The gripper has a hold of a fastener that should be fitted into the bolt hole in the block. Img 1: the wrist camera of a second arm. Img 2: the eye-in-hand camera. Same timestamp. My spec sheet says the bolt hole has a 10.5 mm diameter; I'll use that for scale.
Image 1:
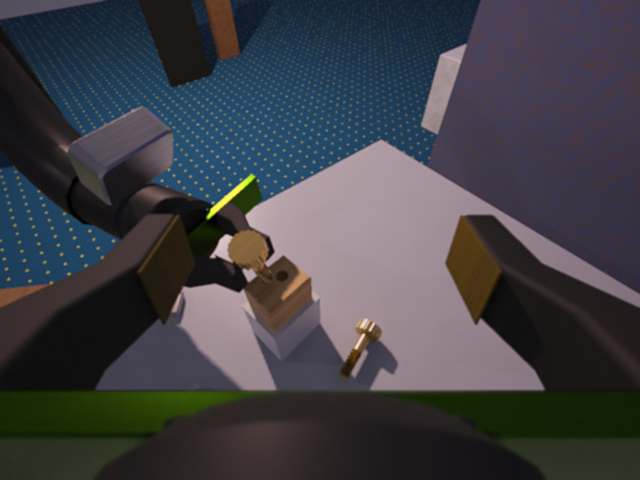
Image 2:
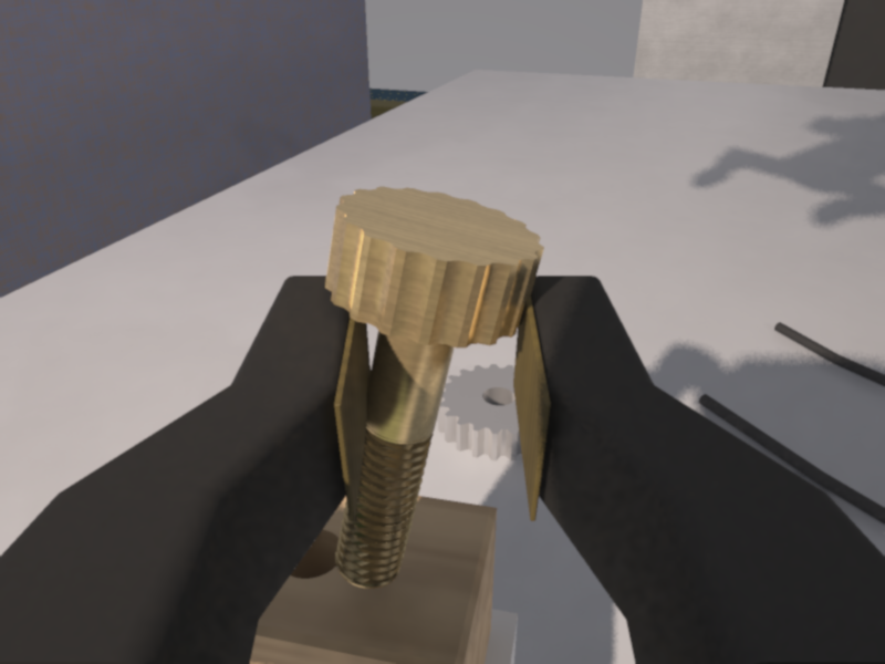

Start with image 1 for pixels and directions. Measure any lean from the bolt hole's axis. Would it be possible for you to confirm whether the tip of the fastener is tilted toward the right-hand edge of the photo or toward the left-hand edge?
It is tilted toward the right-hand edge.
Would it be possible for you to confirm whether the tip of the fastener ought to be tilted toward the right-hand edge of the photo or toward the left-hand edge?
It ought to be tilted toward the left-hand edge.
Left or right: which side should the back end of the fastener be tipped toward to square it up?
Right
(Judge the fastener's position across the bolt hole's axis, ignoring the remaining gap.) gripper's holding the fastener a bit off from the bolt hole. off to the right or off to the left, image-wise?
to the left
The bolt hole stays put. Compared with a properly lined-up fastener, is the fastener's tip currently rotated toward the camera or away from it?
The tip is rotated 9° away from the camera.
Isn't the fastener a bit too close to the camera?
Yes
